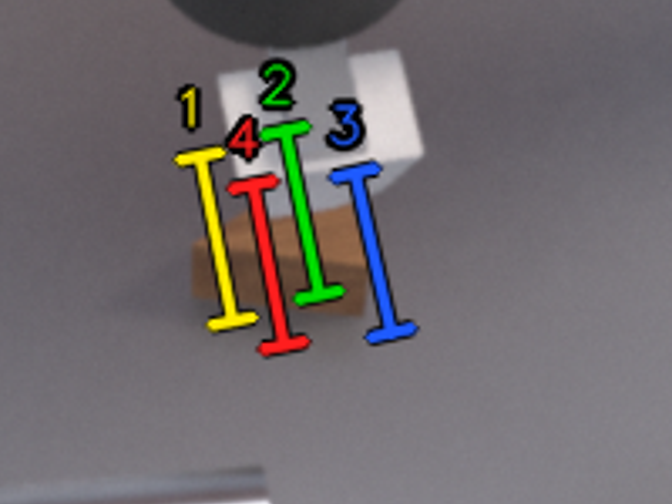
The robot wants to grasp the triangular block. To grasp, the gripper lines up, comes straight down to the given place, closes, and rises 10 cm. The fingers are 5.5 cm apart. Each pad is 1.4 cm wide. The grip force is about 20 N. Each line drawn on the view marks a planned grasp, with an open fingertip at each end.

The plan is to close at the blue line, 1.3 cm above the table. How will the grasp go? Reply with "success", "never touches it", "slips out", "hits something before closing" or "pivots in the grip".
success
